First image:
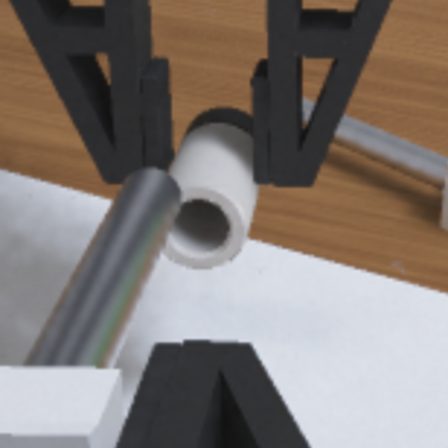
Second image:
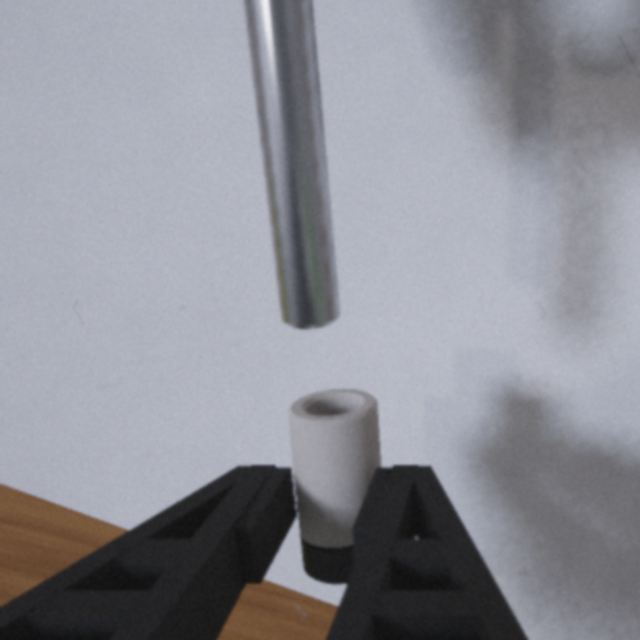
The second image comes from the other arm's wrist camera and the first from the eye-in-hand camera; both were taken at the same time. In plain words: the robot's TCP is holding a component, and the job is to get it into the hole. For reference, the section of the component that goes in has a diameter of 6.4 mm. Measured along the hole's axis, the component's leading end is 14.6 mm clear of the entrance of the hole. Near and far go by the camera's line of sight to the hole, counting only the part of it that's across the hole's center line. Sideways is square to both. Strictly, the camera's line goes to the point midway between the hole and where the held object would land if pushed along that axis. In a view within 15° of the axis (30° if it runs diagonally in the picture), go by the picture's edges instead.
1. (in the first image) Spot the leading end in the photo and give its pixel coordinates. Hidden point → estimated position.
x=152, y=194

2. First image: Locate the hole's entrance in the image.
x=198, y=228

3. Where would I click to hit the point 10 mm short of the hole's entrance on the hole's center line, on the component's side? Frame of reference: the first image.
x=184, y=271

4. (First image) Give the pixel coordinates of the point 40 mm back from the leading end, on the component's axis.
x=43, y=417

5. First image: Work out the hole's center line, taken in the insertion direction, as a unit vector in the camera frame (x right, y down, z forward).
[0.02, -0.38, 0.92]

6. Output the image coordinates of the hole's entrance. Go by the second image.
x=333, y=403

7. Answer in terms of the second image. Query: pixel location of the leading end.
x=311, y=321

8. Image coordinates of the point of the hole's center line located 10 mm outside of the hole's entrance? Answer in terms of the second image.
x=327, y=331

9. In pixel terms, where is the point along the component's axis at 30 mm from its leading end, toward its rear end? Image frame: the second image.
x=281, y=27

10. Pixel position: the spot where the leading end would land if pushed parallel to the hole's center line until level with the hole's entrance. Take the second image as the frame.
x=322, y=443

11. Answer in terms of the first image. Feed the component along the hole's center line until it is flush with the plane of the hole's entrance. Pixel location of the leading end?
x=177, y=136

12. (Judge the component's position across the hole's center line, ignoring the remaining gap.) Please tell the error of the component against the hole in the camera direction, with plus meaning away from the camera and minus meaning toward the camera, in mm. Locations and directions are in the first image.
-10.2 mm

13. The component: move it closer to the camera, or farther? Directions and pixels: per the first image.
Farther

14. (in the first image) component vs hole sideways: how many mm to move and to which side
6.0 mm, right

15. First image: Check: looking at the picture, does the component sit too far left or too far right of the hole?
Too far left

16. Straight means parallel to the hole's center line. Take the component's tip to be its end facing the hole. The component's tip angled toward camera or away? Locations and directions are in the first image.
away

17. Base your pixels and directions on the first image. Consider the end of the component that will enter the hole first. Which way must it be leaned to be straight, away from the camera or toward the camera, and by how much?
Toward the camera, 3°

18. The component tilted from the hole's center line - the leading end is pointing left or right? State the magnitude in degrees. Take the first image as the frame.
Right, 1 deg

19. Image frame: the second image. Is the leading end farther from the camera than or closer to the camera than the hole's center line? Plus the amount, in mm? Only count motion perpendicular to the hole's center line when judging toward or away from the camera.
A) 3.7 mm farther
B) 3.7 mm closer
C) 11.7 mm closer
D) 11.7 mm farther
C
